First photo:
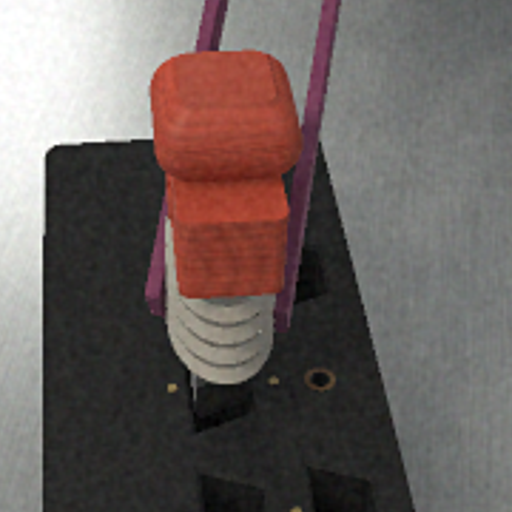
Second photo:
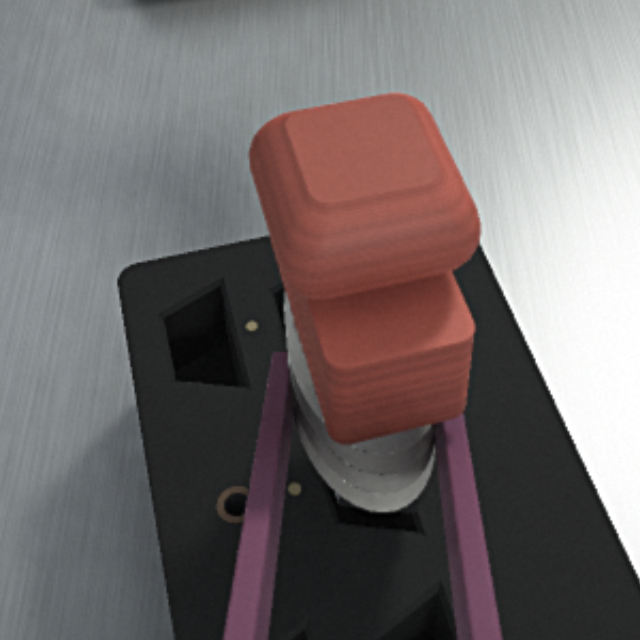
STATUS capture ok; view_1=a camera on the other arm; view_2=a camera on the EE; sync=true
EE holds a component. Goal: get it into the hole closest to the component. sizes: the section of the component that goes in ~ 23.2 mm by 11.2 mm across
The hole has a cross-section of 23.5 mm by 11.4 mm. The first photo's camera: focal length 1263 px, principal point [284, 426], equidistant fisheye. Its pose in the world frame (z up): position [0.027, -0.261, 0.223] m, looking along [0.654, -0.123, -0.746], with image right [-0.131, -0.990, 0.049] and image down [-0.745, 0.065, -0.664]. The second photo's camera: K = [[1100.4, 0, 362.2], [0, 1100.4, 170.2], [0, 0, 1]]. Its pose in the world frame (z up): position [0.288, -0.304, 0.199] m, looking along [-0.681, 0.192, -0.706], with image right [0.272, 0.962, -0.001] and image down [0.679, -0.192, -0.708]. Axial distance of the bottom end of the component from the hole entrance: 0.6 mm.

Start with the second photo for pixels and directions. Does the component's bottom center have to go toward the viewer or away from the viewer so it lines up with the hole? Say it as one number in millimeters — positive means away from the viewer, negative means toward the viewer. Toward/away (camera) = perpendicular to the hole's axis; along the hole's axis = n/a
-0.1

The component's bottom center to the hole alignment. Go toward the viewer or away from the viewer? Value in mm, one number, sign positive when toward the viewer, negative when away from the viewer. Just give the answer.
0.1

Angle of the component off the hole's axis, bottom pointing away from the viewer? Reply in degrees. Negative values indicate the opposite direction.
0

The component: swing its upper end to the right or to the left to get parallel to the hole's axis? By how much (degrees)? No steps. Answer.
0°
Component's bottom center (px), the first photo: [218, 383]
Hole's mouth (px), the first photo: [218, 385]
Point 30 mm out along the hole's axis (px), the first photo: [220, 273]
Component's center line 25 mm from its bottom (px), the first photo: [220, 291]
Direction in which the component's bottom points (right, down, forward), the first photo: [-0.05, 0.66, 0.75]
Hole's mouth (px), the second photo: [361, 472]
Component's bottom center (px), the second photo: [361, 470]
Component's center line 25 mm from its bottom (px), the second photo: [361, 381]
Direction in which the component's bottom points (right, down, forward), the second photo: [0.00, 0.71, 0.71]
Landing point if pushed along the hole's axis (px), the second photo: [361, 472]
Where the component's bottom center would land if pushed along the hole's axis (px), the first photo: [218, 385]
